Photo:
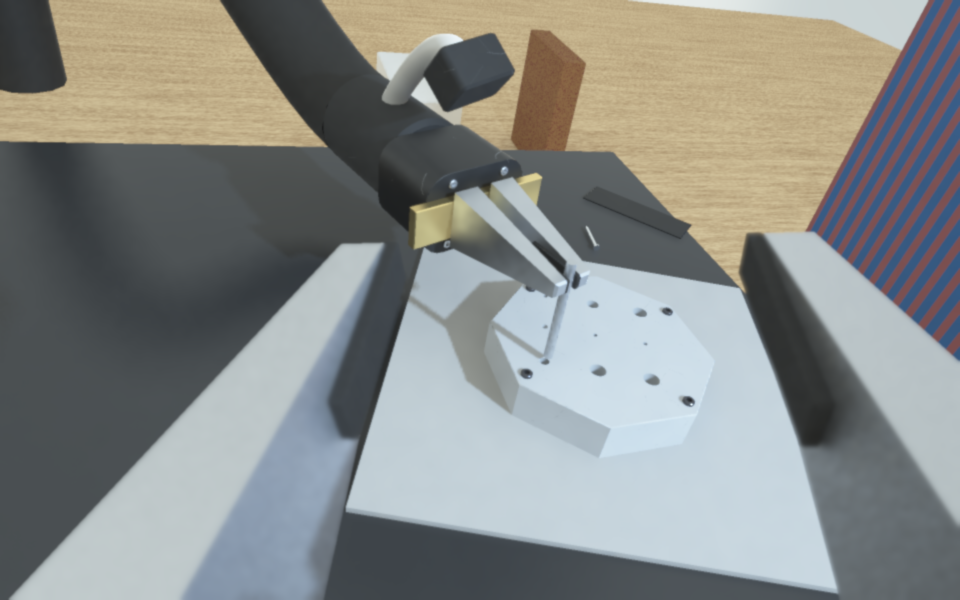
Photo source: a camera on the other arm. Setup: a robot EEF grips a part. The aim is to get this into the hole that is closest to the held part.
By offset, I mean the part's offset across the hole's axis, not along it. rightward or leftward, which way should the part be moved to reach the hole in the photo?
leftward

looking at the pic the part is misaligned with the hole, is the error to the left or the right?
to the right

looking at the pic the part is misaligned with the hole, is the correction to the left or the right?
to the left

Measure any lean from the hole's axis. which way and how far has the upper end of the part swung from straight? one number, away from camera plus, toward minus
-2°

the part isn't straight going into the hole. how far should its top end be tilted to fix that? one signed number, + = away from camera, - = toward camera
+2°

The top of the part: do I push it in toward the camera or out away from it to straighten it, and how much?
Out away from the camera, 2 degrees
